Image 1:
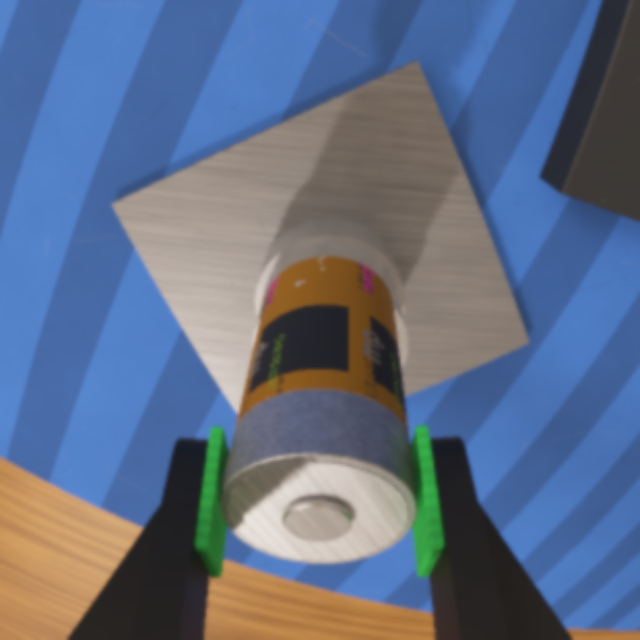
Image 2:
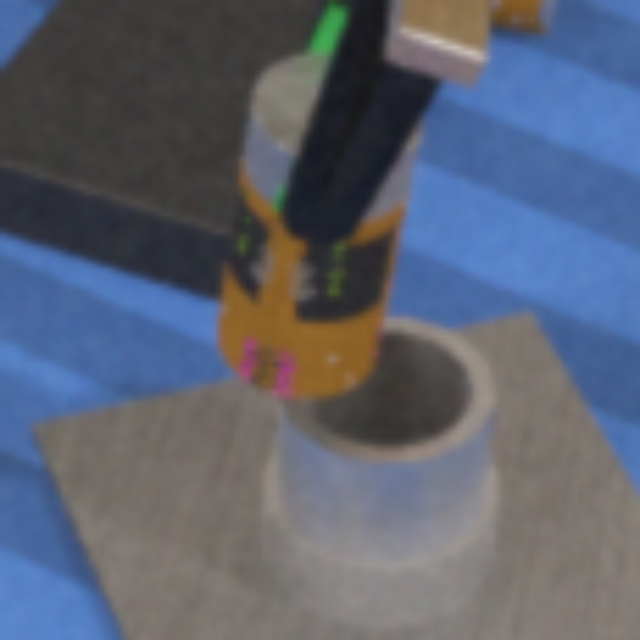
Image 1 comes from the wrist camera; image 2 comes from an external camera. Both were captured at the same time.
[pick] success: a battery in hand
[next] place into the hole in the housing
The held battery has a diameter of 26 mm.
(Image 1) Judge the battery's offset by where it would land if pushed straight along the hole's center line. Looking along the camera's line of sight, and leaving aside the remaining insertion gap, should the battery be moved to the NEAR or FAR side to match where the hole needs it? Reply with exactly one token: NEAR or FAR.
FAR
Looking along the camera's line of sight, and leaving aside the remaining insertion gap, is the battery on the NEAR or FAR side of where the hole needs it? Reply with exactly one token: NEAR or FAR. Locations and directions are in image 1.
NEAR
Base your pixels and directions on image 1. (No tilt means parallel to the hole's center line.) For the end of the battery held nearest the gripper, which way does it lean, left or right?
left
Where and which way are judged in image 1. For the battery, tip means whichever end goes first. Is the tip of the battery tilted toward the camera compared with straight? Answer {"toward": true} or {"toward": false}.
{"toward": true}
